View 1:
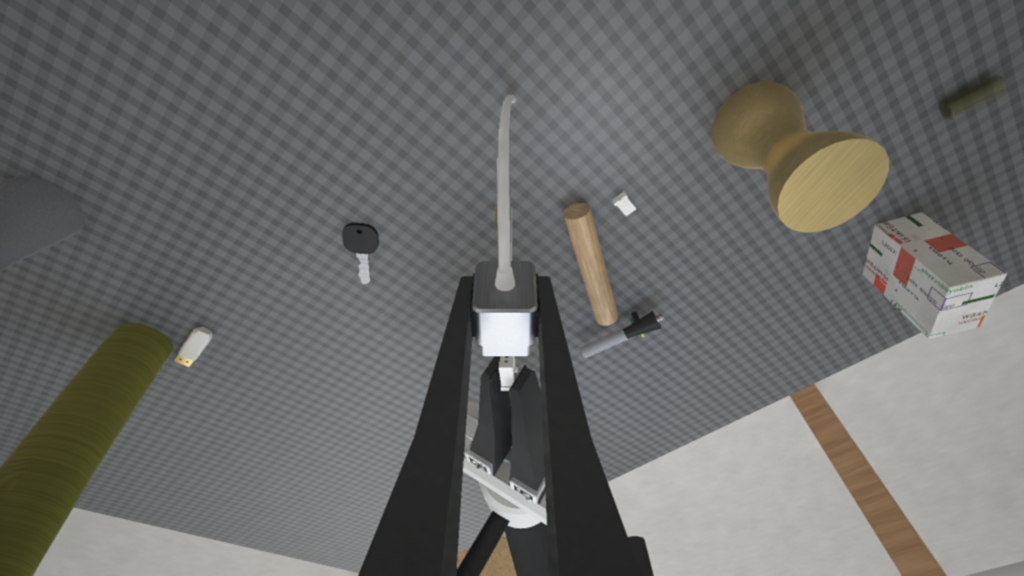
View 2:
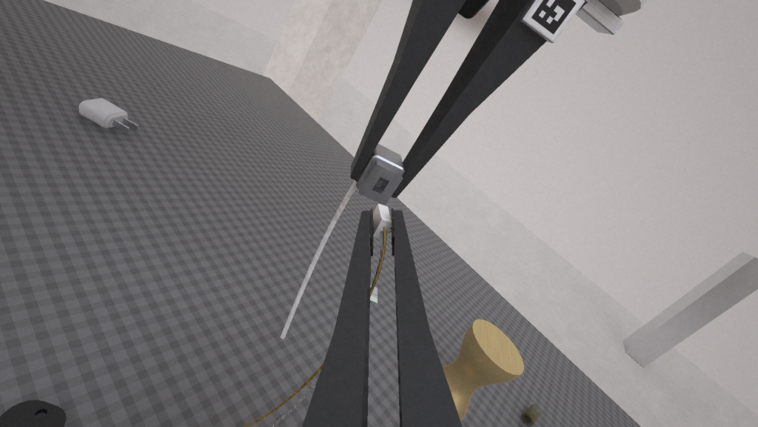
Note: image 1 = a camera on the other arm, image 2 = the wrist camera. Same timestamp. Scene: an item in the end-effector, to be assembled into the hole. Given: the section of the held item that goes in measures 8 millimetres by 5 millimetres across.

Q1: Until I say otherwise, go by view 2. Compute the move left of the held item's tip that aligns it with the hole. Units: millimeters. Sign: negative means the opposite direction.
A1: -2
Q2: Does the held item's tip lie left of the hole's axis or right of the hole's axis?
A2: left
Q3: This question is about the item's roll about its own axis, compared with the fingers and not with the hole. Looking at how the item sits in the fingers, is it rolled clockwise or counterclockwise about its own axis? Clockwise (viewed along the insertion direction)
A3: clockwise
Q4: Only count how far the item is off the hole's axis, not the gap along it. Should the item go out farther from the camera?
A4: No
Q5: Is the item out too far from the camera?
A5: Yes
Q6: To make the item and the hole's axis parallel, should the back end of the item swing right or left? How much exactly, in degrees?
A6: 5° left
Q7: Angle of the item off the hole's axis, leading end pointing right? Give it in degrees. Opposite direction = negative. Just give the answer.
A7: -5
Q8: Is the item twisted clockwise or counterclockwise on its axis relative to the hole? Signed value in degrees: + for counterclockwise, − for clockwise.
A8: 4
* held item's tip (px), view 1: [506, 358]
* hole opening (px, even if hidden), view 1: [505, 333]
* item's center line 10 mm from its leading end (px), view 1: [508, 374]
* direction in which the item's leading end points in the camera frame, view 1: [-0.07, -0.72, -0.69]
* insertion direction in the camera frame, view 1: [0.00, -0.70, -0.72]
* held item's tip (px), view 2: [379, 211]
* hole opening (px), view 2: [380, 185]
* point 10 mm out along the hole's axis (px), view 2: [381, 195]
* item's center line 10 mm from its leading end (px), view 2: [381, 224]
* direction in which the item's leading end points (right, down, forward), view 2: [-0.12, -0.57, 0.81]
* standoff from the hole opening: 19 mm
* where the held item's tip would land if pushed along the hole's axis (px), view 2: [377, 190]
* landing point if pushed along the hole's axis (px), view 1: [505, 326]
